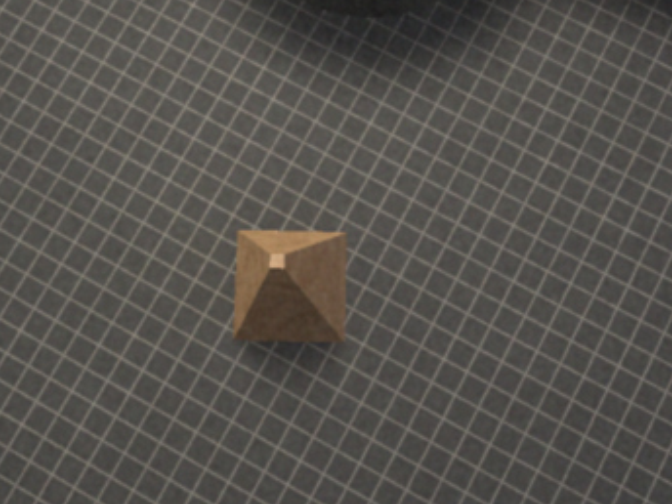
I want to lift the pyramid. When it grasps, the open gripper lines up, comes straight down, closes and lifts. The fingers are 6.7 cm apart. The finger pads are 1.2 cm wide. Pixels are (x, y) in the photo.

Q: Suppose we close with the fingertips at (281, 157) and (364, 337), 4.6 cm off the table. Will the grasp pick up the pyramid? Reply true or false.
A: false
